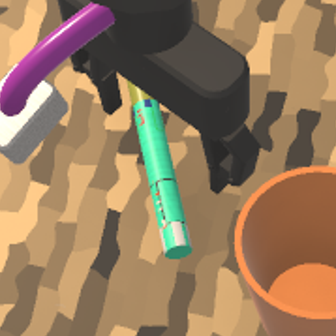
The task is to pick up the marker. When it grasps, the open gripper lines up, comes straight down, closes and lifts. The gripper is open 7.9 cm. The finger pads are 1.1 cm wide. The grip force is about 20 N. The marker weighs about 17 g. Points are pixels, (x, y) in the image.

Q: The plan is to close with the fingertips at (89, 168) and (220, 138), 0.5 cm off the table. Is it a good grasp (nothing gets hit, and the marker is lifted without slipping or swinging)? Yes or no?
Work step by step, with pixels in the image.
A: Way in: clear.
The fingers overlap it by 1.1 cm from their tips.
Width at the pads: 1.5 cm
Once gripped, the pads press on it head-on.
Weight: about 17 g
Center of mass: (155, 148), 0.2 cm horizontally from the middle of where it's gripped
The pads can hold that.
Answer: Yes
